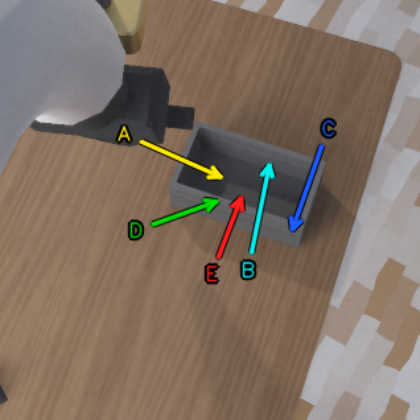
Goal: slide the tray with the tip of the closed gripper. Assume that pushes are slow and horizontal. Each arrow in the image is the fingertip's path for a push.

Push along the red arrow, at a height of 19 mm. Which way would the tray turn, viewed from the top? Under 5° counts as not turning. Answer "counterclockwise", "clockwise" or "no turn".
no turn
